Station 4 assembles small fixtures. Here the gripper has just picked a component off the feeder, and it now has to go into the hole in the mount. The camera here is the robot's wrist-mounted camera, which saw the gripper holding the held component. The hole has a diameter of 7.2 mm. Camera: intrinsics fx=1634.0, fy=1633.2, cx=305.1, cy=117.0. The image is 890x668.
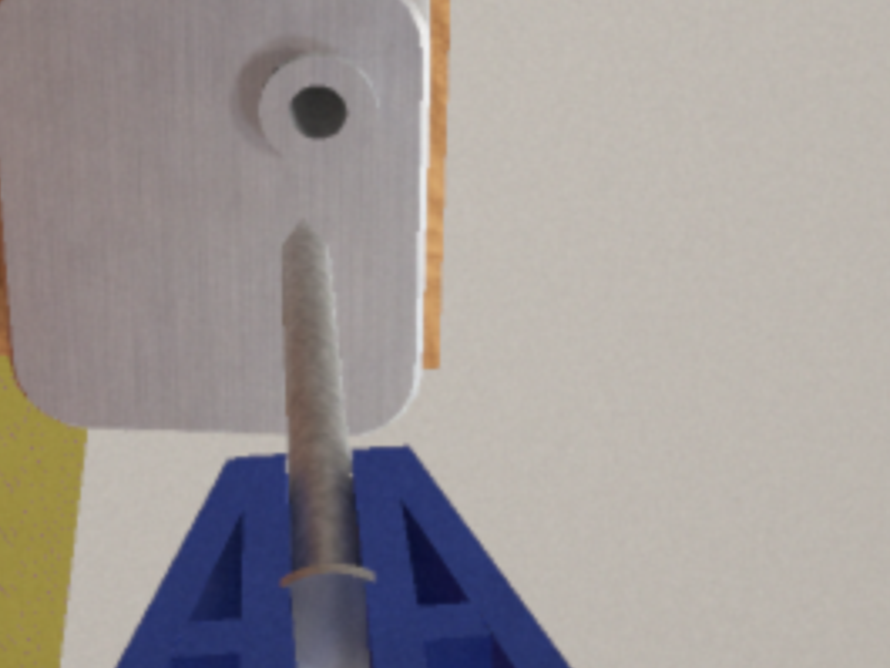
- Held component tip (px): (302, 222)
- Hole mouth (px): (317, 112)
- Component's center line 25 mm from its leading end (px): (310, 341)
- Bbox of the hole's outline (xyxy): [289, 85, 346, 139]
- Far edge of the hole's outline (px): (313, 138)
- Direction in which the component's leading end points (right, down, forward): [-0.03, -0.37, 0.93]
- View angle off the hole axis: 22°
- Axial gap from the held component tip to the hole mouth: 32.9 mm
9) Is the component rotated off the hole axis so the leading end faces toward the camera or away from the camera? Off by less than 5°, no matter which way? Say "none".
none
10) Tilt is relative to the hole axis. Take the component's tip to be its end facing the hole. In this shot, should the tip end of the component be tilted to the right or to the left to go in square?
It should be tilted to the right.
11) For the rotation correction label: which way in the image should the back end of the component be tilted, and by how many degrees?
Left, 5°
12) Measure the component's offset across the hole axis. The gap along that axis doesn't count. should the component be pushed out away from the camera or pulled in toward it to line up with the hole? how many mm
pushed out away from the camera, 0.7 mm
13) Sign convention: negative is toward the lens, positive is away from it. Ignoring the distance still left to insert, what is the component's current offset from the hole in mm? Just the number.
-0.7
